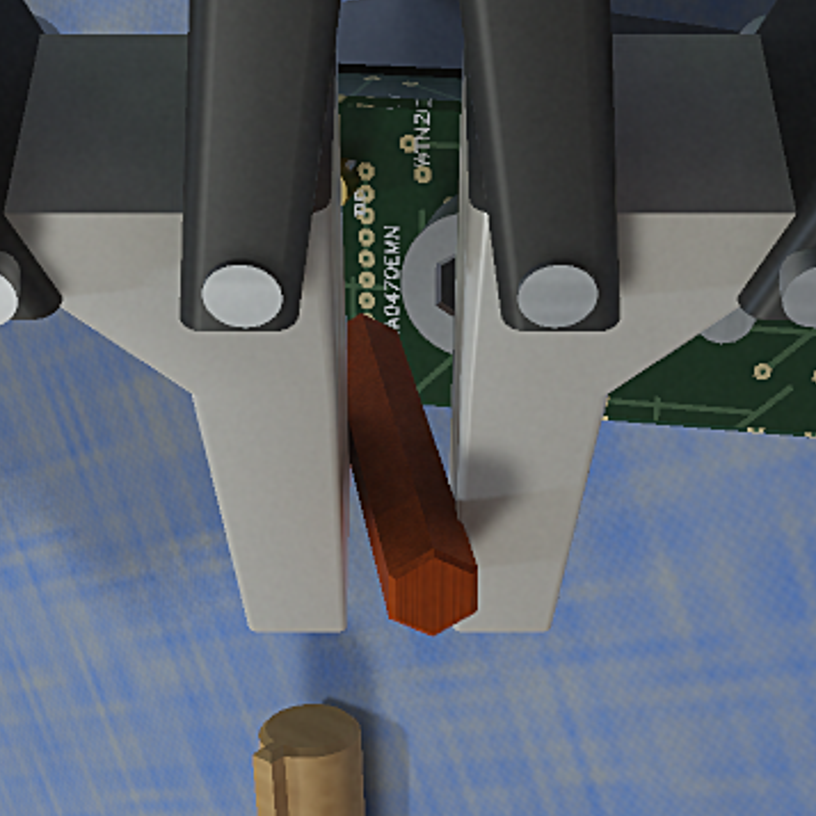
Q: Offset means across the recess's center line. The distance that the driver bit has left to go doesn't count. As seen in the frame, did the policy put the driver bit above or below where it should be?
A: Above
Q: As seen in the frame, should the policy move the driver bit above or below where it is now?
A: Below
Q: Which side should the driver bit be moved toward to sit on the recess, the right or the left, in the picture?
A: right
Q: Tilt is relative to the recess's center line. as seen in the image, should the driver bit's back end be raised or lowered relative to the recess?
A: it should be raised.
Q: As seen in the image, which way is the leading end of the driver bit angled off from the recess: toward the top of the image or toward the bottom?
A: top
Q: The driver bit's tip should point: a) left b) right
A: b
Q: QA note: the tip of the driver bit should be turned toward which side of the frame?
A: Right
